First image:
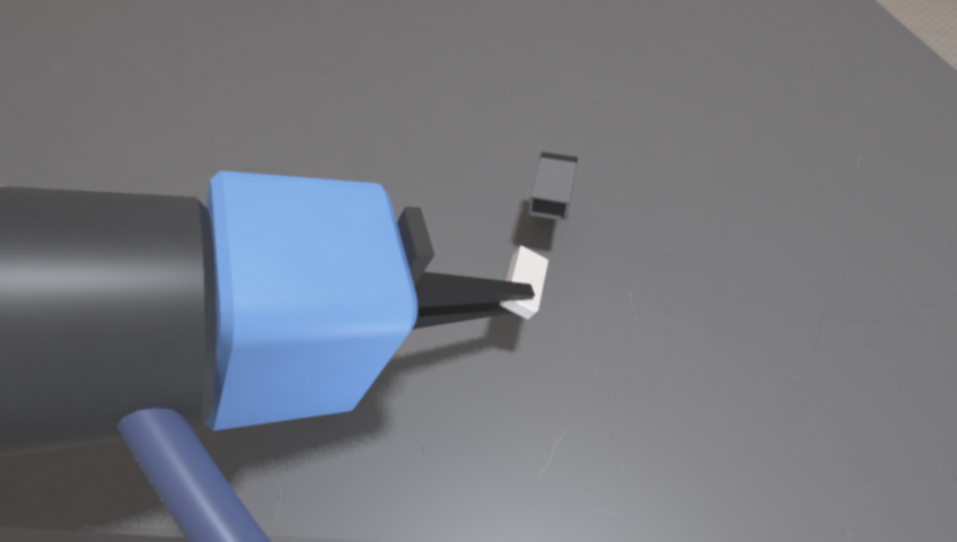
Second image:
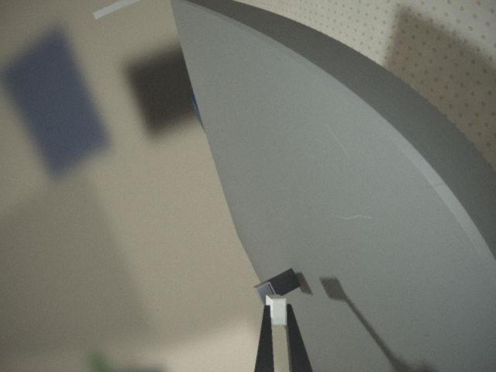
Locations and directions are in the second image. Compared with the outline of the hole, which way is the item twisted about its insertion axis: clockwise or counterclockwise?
It's twisted clockwise.
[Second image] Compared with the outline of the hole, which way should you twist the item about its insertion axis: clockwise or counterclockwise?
Twist it counterclockwise.
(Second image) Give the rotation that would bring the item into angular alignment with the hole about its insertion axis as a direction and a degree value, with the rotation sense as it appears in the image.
anticlockwise 25 deg
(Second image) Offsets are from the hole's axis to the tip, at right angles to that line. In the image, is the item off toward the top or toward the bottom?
Bottom
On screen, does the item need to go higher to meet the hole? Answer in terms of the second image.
Yes
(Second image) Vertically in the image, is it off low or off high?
Low
